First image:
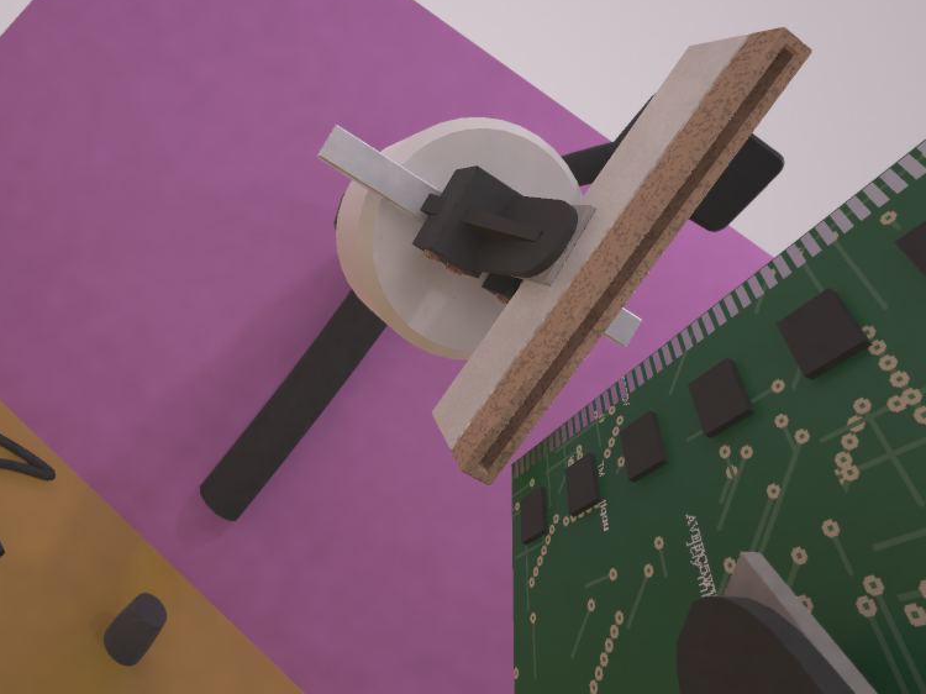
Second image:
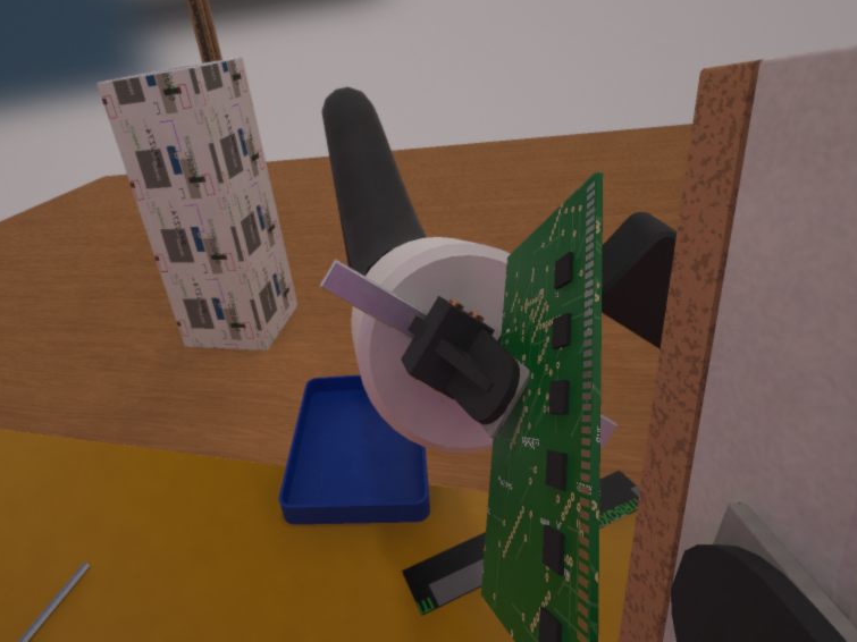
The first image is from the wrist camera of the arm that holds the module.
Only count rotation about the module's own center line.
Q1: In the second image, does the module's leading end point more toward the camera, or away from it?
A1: Toward
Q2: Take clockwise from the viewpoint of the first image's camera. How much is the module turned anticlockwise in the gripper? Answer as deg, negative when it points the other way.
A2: -17
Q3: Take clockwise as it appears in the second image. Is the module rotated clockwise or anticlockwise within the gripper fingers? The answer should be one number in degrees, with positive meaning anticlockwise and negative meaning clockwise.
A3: 17
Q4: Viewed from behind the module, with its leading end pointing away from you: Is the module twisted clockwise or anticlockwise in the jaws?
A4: Clockwise
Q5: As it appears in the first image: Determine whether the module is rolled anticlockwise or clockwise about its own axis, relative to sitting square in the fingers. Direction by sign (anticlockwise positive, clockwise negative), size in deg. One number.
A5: -17
